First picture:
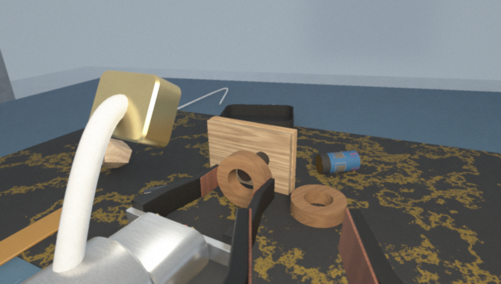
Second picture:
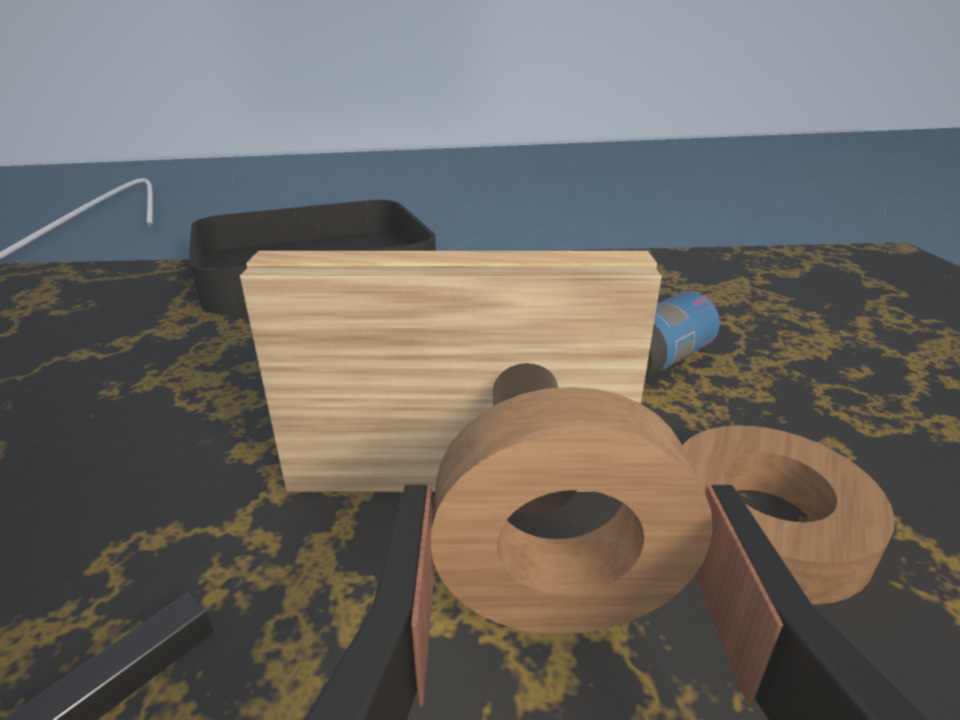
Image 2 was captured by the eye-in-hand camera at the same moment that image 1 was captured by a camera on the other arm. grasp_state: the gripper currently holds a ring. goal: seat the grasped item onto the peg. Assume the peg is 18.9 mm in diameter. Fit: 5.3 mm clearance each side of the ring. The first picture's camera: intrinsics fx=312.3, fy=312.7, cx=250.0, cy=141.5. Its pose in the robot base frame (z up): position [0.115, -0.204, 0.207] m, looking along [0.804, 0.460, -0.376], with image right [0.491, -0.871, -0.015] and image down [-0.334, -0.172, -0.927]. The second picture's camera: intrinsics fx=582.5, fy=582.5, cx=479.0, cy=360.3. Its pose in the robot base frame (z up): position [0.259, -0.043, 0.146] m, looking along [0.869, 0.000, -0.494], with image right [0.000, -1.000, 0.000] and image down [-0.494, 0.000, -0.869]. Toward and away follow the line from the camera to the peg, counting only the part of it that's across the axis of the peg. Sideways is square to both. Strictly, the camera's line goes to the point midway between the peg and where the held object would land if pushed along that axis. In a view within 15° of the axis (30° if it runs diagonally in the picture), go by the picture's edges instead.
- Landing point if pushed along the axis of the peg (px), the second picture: (559,485)
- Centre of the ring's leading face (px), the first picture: (248,176)

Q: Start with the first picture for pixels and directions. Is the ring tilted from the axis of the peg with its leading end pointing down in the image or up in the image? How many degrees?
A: 0°
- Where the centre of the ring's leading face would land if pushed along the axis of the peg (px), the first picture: (249,175)

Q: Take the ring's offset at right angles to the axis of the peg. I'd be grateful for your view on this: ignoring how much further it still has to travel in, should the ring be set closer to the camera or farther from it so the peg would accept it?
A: farther

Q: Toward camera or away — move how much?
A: 3.0 mm away from the camera.
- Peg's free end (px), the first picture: (244,173)
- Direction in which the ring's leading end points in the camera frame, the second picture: [0.00, -0.50, 0.87]
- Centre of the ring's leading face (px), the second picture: (560,492)

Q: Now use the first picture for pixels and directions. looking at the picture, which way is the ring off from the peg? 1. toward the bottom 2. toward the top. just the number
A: 1

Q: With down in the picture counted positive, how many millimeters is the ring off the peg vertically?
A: 4.3 mm
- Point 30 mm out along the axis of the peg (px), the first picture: (228,186)
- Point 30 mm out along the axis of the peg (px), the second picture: (551,594)
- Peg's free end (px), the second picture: (537,482)
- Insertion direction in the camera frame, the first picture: [0.49, -0.33, 0.80]

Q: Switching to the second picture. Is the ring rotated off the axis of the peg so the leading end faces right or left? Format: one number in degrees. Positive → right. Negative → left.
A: 0
